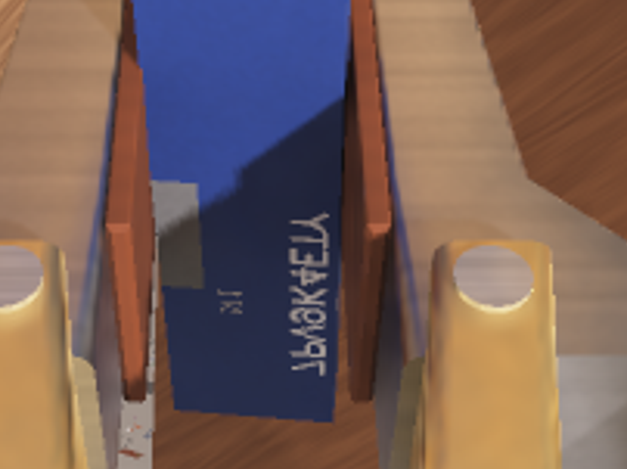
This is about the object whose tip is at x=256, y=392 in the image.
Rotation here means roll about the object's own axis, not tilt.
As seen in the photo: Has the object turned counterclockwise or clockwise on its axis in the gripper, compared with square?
Clockwise

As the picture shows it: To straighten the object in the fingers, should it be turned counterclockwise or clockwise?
Counterclockwise

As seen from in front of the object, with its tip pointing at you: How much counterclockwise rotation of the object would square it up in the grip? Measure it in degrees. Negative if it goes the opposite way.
-6
